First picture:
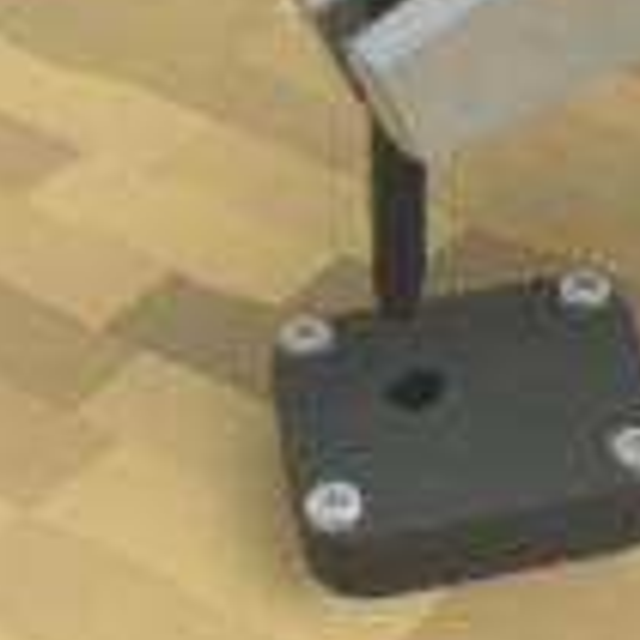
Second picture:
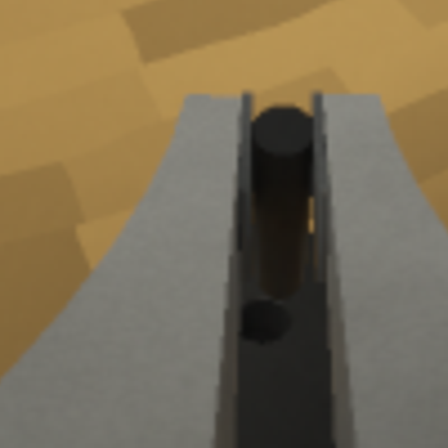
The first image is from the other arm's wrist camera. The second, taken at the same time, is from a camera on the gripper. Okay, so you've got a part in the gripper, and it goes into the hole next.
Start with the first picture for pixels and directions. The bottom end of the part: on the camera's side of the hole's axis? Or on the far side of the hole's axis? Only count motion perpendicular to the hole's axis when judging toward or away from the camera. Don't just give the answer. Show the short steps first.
The first picture: tip at (398, 312), hole at (414, 387)
The second picture: tip at (279, 286), hole at (262, 319)
Let g be the gap along the axis, d the offset away from the first picture's camera, and s the offset to the right in the first picture
s ≈ -0.3 mm
In the first picture it looks 9.7 mm out along the axis: 0.74 g + 0.67 d = 9.7
In the second picture it looks 2.5 mm across the axis (right is positive): 0.93 d - 0.36 s = 2.5
Solving: g = 10.8 mm, d = 2.6 mm
=> Far side
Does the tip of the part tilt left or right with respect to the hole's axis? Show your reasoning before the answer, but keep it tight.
Tip at (398, 312)
20 mm back along its center line: (398, 174)
If it were straight, that would be at (374, 182)
The difference has a component of 25.2 px right
At about 8.52 px/mm, that's 25.2 / 8.52 = 3.0 mm
Its upper end leans asin(3.0 / 20) = 9° that way, so its tip points left
=> Left
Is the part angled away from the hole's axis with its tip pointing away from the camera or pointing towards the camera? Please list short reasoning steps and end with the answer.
If it were straight, the part would be seen about 51° from end-on
It's seen about 55° from end-on
Its upper end leans 55 - 51 = 4° away from the camera, so its tip points towards the camera
=> Towards
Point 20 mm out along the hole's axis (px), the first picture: (391, 267)
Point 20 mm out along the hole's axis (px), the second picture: (260, 246)
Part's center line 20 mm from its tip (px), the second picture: (281, 225)
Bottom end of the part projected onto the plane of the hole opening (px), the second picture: (280, 323)
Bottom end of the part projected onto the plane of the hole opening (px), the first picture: (409, 374)
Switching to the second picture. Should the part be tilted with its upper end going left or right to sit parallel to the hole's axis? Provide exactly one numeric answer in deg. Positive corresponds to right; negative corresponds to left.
-1
